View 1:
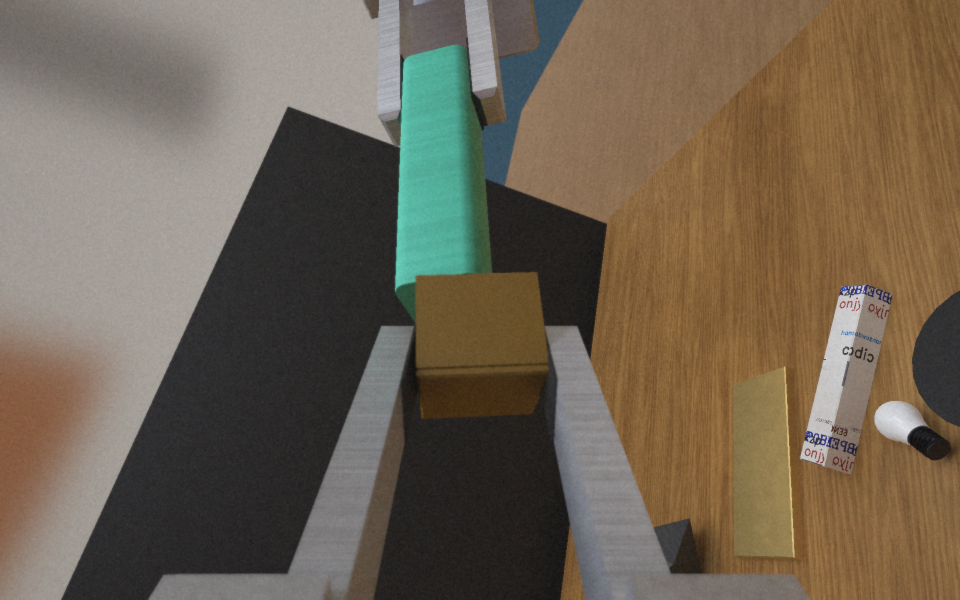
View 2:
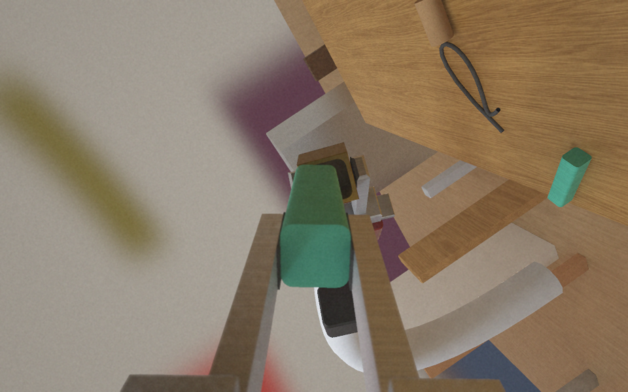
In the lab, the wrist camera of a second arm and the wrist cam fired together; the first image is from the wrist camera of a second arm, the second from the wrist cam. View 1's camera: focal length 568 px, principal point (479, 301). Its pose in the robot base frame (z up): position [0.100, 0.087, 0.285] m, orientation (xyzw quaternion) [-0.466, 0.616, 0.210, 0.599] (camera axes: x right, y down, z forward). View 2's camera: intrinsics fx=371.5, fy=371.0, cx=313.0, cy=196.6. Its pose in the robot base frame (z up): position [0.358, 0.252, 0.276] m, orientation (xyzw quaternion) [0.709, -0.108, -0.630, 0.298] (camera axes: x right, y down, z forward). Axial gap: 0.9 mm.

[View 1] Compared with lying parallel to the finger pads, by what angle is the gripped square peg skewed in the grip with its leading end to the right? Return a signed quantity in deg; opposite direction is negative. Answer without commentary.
0

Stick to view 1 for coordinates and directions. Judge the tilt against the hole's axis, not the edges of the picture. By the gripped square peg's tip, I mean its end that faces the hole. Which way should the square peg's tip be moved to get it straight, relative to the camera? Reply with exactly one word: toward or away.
away

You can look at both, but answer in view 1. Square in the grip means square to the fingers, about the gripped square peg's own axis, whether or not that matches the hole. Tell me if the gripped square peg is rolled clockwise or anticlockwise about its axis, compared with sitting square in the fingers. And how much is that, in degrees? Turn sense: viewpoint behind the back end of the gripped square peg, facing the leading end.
0°

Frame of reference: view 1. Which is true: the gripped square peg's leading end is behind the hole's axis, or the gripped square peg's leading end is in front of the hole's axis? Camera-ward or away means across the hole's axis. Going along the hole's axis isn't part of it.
Behind

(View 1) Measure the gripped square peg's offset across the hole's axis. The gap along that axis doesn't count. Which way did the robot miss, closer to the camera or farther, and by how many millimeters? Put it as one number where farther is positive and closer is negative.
+0.8 mm

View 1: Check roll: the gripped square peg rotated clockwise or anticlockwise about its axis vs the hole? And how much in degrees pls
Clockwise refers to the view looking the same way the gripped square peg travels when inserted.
16° clockwise

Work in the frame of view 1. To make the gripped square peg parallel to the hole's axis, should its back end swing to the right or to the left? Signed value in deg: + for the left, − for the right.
1

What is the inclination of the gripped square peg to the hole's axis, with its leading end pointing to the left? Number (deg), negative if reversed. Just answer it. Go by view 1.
1
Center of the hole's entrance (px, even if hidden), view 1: (474, 302)
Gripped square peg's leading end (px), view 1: (446, 301)
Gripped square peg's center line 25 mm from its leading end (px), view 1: (445, 221)
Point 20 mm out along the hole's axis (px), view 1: (469, 234)
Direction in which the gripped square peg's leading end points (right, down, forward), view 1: [0.05, 0.85, -0.53]
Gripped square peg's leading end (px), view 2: (315, 184)
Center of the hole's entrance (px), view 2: (328, 182)
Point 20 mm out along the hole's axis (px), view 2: (329, 195)
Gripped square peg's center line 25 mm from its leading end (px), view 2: (315, 198)
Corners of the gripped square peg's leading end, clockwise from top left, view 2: (295, 164), (336, 165), (335, 203), (295, 203)
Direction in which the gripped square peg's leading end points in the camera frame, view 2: [0.01, -0.29, 0.96]
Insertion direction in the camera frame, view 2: [0.01, -0.34, 0.94]
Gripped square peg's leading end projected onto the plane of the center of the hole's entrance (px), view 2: (315, 183)
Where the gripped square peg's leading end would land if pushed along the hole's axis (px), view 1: (446, 305)
